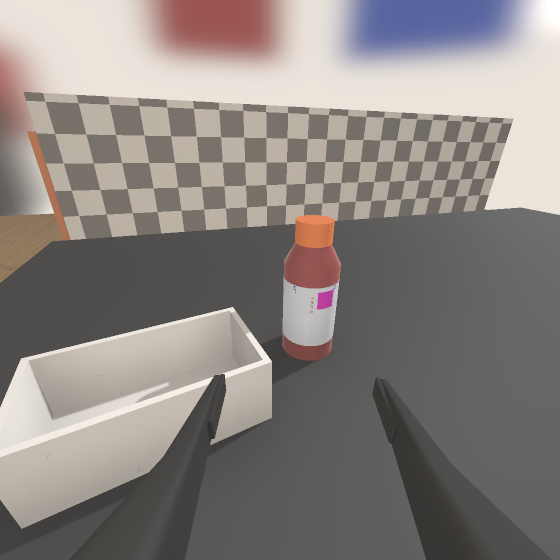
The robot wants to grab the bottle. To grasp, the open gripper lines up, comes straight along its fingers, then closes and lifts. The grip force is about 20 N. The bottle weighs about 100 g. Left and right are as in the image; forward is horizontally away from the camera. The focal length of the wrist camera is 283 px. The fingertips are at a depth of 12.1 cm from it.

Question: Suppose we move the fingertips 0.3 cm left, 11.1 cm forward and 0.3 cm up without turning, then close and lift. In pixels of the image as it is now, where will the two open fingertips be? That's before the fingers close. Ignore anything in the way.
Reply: (245, 270) and (327, 272)

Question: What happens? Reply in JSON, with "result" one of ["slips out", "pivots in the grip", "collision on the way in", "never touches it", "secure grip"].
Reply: {"result": "collision on the way in"}

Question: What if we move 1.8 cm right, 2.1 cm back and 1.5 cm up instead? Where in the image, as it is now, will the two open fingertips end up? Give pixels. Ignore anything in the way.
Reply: (266, 397) and (454, 402)

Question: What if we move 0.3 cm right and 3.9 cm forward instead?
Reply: (243, 327) and (357, 330)
